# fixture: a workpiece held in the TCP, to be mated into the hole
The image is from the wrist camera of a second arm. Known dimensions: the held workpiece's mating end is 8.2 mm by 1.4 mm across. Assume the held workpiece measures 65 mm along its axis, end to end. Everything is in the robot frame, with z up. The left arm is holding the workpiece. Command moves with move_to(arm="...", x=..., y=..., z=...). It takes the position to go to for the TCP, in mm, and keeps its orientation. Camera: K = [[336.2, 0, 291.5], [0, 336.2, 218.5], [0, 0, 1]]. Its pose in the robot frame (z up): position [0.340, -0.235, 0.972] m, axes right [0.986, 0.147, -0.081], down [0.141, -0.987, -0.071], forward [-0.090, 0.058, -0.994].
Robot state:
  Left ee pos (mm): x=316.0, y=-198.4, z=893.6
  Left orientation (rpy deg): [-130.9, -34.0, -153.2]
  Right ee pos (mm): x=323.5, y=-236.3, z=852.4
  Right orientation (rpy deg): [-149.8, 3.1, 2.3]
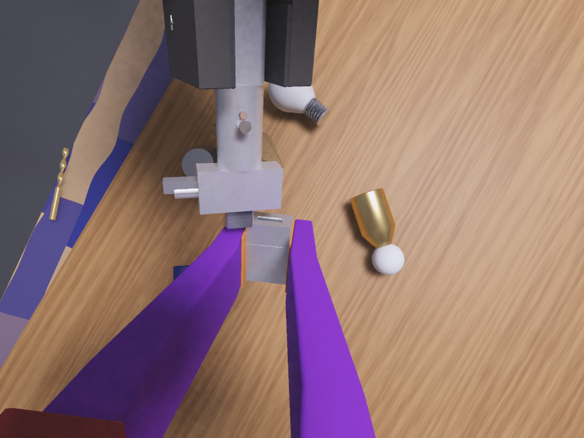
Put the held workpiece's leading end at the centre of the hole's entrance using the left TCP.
move_to(arm="left", x=323.8, y=-194.5, z=888.0)
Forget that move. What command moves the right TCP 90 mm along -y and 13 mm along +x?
move_to(arm="right", x=336.5, y=-326.3, z=852.4)
